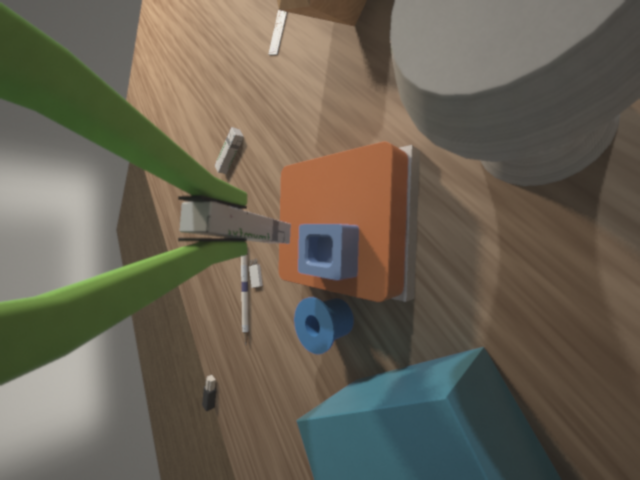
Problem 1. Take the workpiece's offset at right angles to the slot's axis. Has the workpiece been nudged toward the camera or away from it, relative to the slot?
Away from it
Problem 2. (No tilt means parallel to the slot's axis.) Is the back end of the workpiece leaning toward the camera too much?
Yes
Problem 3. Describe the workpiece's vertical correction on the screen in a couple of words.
Move it down
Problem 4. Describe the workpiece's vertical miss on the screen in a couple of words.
Too far up
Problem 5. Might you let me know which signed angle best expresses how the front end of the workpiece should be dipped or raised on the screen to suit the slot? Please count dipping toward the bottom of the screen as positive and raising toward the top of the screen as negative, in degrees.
-5°
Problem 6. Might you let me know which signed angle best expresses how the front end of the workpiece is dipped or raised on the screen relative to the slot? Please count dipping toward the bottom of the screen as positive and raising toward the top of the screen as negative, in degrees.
+5°
